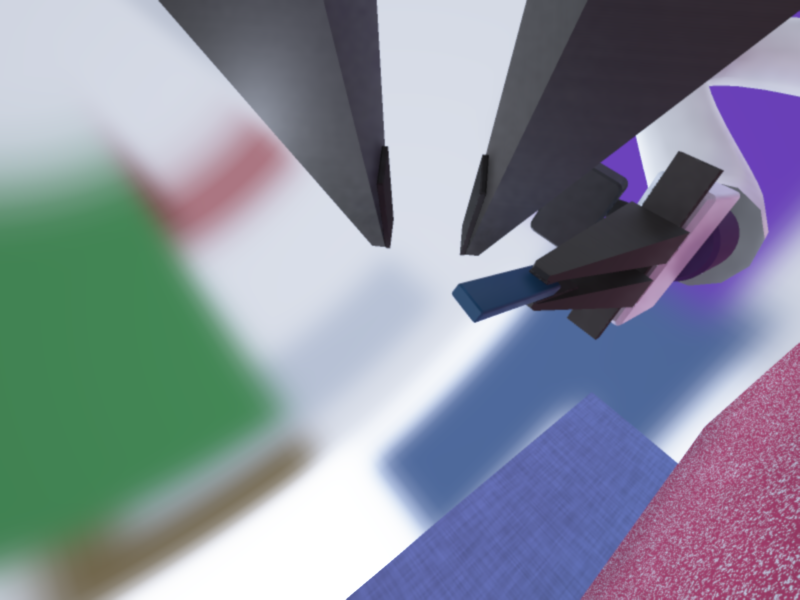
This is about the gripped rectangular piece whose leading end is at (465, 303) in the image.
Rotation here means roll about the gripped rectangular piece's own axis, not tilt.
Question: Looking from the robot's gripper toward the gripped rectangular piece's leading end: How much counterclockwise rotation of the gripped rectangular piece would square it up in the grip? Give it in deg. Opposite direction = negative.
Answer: -12.5
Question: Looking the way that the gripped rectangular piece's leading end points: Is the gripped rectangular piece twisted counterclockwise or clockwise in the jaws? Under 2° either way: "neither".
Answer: Counterclockwise
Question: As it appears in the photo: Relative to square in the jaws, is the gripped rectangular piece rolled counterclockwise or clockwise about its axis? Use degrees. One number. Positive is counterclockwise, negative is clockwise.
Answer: -12.5
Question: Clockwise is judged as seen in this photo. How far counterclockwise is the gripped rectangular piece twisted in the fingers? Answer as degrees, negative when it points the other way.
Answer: -12.5
